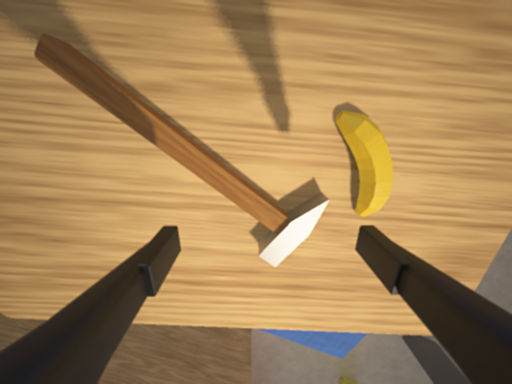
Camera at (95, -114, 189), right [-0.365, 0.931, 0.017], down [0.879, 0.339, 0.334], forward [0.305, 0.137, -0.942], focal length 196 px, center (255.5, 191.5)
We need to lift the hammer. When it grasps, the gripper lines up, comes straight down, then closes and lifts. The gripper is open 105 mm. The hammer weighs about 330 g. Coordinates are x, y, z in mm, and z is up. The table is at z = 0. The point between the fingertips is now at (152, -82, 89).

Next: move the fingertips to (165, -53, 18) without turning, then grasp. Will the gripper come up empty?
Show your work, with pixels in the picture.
Open fingertips: (232, 217) and (339, 217)
Their height above the table: 18 mm
Way in: clear.
The fingers overlap it by 5 mm from their tips.
Width at the pads: 28 mm
Once gripped, the pads press on it about 15° from head-on.
Weight: about 330 g
Center of mass: (274, 221), 30 mm horizontally from the middle of where it's gripped
The pads can hold that.
Answer: No
